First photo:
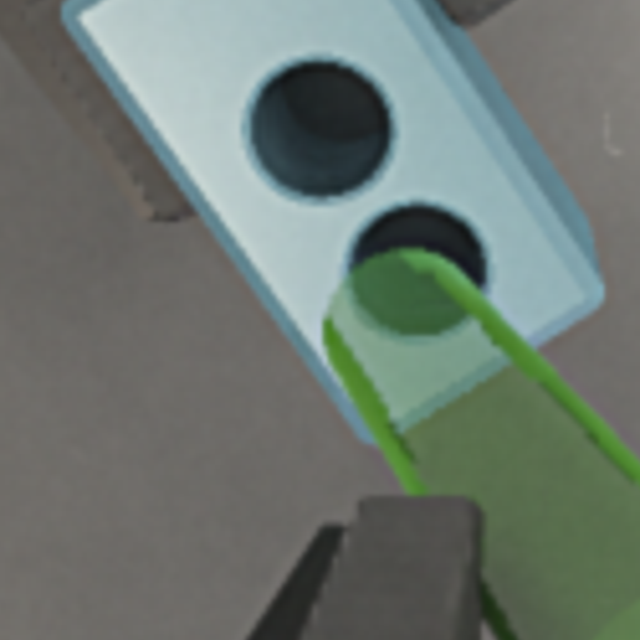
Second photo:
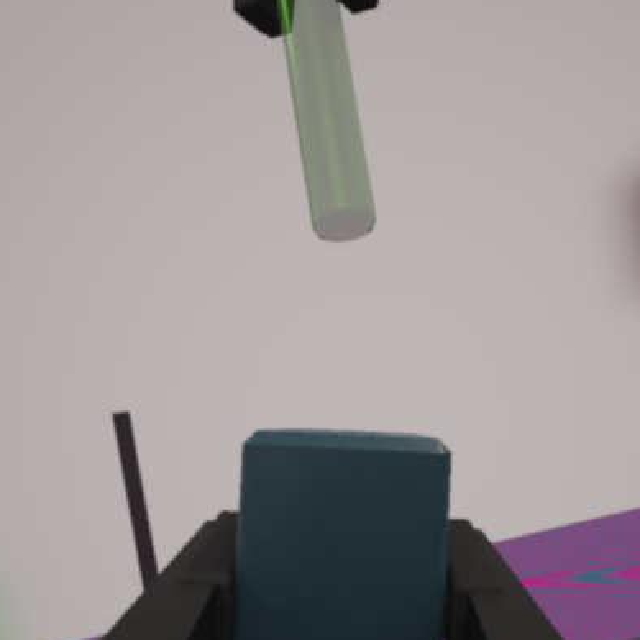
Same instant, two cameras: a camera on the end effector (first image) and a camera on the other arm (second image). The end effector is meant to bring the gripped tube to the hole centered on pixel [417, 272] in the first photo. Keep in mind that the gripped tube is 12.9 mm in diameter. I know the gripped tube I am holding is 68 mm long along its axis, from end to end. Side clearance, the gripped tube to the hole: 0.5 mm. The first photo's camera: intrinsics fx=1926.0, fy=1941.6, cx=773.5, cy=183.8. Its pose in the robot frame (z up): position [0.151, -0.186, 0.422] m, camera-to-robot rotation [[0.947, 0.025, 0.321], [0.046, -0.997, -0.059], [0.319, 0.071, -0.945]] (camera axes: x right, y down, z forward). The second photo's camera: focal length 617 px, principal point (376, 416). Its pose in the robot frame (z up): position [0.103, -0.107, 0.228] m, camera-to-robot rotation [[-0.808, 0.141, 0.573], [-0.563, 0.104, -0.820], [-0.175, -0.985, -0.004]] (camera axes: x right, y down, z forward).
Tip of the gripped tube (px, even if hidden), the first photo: (400, 324)
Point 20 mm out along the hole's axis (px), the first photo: (410, 327)
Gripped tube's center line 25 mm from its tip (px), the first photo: (475, 422)
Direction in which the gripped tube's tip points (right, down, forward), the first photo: [-0.38, -0.21, 0.90]
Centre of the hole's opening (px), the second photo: (353, 431)
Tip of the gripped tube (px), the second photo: (345, 228)
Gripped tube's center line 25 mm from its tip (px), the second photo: (326, 115)
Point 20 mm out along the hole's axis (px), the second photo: (357, 334)
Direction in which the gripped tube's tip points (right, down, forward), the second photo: [0.16, 0.98, -0.15]
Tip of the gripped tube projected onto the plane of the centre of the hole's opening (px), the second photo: (335, 430)
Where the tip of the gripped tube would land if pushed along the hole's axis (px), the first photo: (417, 214)
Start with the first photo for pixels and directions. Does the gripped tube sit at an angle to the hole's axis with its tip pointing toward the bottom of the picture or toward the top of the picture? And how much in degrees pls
Up, 1°
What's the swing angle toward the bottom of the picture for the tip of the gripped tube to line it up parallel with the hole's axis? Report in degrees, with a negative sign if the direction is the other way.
1
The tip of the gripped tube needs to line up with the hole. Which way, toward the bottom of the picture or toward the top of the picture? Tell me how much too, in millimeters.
Down, 6.1 mm
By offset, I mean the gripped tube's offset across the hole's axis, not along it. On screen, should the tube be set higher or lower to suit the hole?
lower
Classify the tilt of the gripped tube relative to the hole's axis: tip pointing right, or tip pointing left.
Left
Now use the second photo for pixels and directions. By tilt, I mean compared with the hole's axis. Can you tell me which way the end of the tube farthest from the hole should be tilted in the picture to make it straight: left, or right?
Right
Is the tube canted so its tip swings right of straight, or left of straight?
Right
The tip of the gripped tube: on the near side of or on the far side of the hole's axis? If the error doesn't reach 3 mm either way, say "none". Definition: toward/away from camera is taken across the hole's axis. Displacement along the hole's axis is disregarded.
Near side
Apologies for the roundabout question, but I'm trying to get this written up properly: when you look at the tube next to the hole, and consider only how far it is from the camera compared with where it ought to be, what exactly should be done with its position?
Move it farther from the camera
